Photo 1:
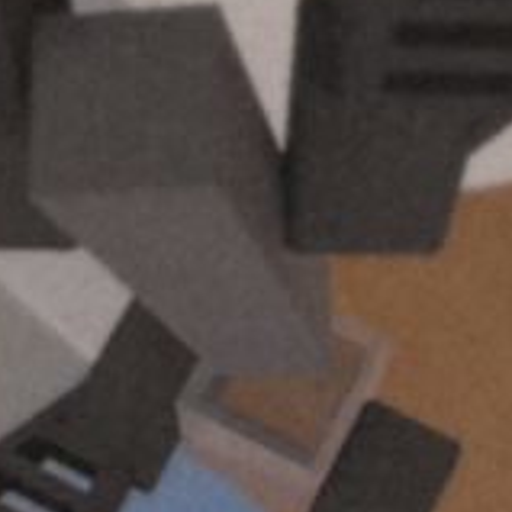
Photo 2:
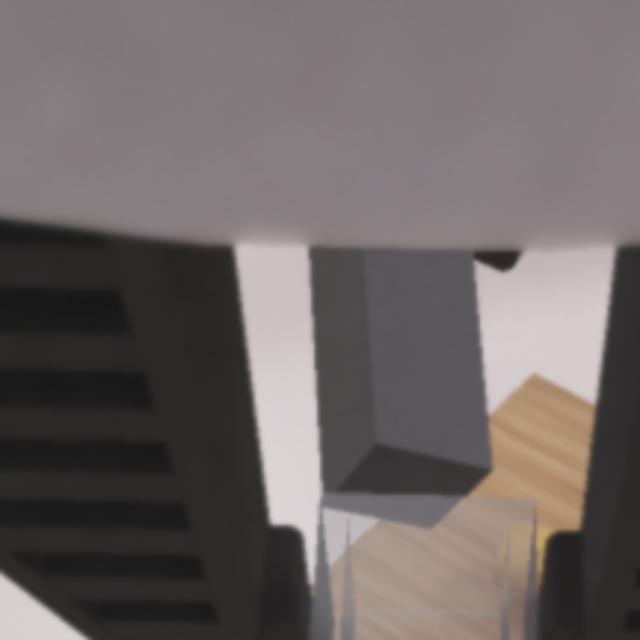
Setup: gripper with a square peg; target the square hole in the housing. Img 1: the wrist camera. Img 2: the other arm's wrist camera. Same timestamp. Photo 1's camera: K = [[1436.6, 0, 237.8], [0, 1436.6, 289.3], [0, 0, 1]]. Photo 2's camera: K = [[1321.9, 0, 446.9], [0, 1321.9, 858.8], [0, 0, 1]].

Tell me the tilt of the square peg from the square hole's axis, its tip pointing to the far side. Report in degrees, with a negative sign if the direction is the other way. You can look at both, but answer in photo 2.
10.1

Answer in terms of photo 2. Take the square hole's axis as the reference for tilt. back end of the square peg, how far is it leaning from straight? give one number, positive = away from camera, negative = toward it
-10.1°

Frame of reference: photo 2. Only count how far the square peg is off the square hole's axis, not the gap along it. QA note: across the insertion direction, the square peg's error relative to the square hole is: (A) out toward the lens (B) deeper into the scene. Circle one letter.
B

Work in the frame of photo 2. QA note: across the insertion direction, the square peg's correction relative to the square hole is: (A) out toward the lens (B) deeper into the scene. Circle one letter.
A

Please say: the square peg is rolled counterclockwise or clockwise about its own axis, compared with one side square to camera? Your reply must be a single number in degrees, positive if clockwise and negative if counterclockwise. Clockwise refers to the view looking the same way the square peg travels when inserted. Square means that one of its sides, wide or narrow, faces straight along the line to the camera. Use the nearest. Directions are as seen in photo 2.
-28.9

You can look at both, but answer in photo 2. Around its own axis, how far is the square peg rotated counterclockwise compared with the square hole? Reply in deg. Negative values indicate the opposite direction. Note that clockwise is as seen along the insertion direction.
27.7

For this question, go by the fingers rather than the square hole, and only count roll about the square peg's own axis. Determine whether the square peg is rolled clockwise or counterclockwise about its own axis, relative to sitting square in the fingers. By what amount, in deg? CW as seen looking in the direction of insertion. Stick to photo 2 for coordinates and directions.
Counterclockwise, 0.8°
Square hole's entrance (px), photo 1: [284, 368]
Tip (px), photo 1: [275, 319]
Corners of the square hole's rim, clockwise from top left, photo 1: [258, 291], [366, 344], [311, 449], [202, 393]
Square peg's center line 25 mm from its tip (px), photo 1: [228, 250]
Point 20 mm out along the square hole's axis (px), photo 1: [291, 299]
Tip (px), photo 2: [406, 489]
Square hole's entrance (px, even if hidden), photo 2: [428, 562]
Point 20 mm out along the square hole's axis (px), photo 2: [434, 367]
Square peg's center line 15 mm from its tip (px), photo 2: [394, 328]
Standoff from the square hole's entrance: 8.4 mm
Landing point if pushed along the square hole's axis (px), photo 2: [402, 573]
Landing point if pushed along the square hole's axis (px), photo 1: [273, 346]

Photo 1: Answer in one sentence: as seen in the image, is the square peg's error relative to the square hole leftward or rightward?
Its error is leftward.

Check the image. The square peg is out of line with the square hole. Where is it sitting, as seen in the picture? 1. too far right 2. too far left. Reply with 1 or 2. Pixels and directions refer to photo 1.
2
